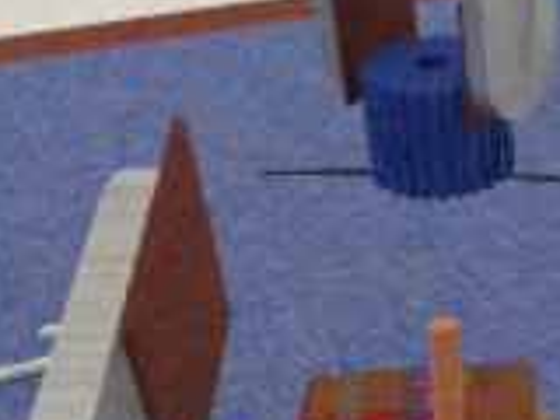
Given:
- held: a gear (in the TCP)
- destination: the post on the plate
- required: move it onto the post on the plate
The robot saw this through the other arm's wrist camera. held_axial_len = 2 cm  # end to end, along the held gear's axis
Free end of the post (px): (442, 324)
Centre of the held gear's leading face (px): (443, 167)
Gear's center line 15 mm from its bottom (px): (436, 91)
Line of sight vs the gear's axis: 63°
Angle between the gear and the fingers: 0°
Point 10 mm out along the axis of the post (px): (439, 276)
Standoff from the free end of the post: 32.2 mm
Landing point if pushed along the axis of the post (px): (454, 327)
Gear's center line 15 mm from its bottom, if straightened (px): (438, 87)

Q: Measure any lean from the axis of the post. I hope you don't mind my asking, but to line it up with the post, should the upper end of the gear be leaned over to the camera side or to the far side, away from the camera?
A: Far side

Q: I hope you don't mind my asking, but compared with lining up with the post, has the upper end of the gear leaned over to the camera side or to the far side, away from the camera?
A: Camera side
